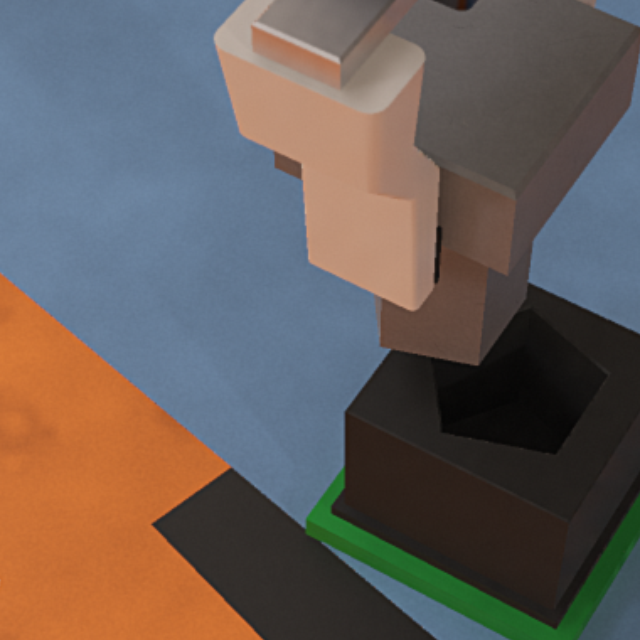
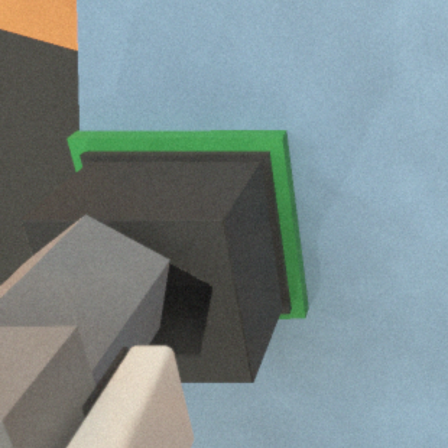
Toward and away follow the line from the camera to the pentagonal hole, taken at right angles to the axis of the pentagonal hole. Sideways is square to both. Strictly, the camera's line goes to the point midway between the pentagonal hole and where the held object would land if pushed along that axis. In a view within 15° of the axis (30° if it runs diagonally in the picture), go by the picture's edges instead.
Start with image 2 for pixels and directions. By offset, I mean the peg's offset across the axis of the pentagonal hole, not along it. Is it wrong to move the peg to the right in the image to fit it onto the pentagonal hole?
No
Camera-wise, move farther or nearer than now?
Farther
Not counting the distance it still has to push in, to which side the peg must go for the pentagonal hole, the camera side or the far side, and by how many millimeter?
To the far side, 12.8 mm.
